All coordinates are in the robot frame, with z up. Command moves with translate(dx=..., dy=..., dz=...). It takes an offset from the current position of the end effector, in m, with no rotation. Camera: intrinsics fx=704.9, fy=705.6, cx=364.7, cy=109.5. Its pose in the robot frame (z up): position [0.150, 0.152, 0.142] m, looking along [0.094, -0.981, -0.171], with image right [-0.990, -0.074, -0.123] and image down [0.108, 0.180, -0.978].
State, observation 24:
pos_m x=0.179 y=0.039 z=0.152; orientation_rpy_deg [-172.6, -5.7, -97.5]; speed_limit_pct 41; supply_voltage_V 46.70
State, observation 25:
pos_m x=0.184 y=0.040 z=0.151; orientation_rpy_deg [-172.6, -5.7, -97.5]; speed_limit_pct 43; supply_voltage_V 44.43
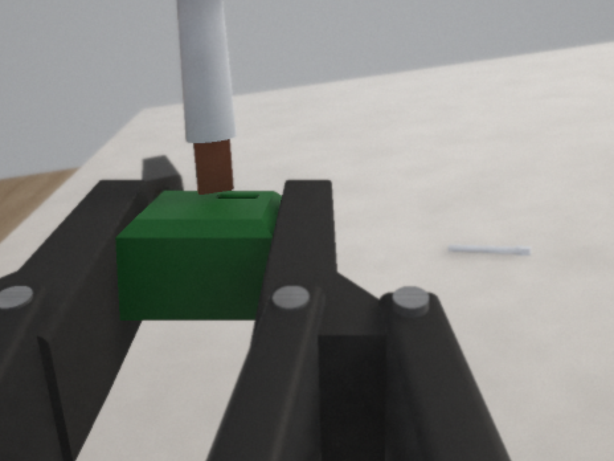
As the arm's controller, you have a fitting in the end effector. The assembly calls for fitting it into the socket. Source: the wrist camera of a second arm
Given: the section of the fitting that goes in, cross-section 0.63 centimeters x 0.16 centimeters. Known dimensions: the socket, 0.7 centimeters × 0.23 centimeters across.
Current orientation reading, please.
[-172.6, -5.7, -97.5]

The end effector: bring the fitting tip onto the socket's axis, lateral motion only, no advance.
translate(dx=-0.004, dy=0.000, dz=0.000)

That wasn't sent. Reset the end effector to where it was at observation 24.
translate(dx=-0.005, dy=-0.001, dz=0.001)
